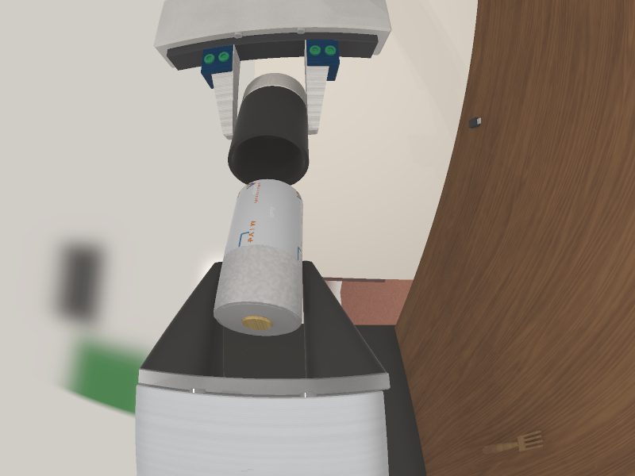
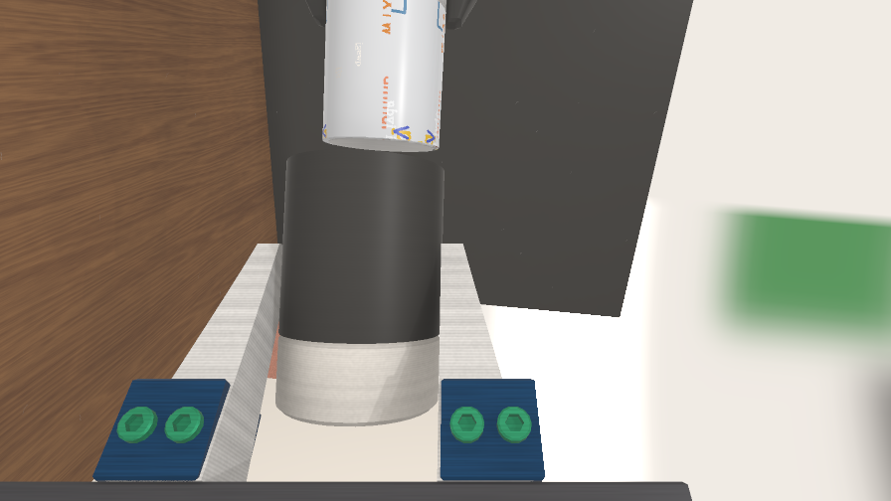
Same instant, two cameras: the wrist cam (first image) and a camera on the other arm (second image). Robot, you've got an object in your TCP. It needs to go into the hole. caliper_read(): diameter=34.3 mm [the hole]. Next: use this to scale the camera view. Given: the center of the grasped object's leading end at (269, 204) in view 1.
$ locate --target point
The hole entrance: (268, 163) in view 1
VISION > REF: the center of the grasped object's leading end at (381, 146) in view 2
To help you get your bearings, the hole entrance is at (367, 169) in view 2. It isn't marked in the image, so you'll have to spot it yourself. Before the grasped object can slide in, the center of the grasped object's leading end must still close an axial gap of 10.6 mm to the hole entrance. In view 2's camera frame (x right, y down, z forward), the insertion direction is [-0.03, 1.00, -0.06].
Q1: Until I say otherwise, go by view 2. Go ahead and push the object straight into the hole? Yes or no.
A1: No. Tilt the object's rear end 9° away from the camera, pivoting on its tip. Move the object 3.4 mm left and 17.6 mm toward the camera. Then guide it straight in.
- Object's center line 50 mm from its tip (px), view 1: (259, 295)
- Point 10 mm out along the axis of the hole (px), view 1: (266, 179)
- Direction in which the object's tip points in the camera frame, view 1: [-0.02, -0.78, 0.63]
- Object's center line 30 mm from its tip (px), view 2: (386, 38)
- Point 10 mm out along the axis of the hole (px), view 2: (369, 129)
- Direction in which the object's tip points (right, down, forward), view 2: [-0.05, 0.99, 0.10]
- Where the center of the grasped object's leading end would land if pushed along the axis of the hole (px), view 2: (380, 182)
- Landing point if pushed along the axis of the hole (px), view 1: (270, 188)
